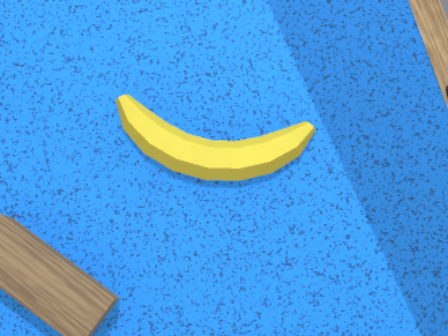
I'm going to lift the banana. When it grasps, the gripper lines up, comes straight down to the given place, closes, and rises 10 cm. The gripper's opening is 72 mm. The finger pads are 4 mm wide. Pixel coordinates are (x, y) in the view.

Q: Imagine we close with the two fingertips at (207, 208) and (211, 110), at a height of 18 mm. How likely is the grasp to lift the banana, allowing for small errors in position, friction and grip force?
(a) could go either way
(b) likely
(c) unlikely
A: a
